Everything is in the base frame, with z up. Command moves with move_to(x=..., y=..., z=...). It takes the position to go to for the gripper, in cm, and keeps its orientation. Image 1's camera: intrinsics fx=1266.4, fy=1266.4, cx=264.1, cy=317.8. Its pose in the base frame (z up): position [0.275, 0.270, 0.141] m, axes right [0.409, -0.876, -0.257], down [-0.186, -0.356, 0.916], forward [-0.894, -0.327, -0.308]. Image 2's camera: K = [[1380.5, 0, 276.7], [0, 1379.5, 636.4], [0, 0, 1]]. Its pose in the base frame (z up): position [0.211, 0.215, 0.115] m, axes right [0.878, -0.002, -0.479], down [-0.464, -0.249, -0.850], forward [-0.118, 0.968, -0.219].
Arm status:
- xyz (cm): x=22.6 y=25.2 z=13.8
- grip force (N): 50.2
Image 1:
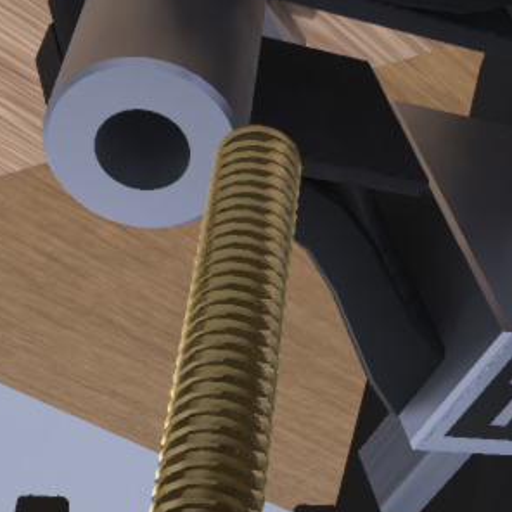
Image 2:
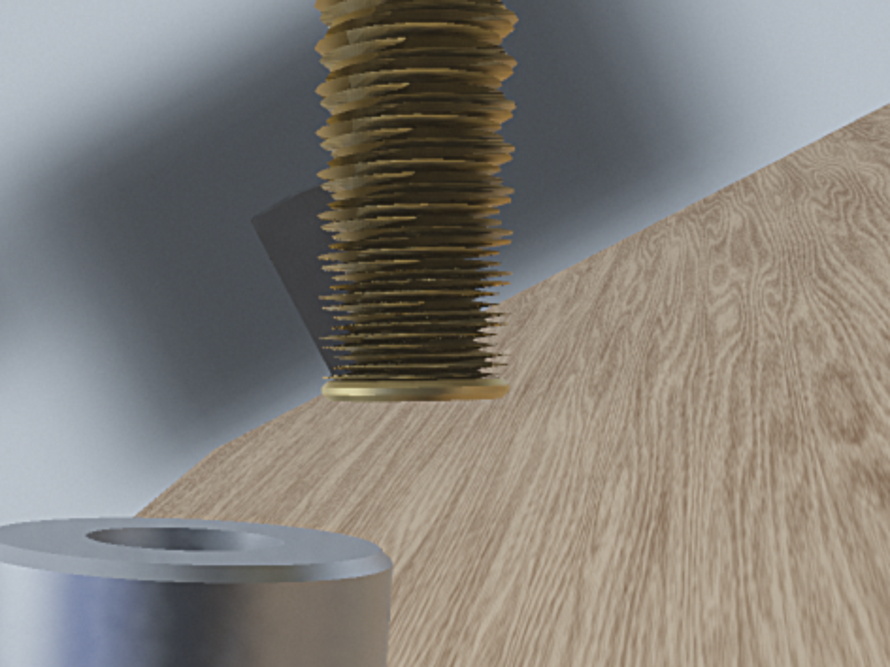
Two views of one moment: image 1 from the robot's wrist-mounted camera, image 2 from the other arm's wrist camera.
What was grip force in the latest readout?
50.2 N
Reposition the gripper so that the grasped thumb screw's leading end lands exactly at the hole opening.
move_to(x=21.8, y=25.7, z=13.7)
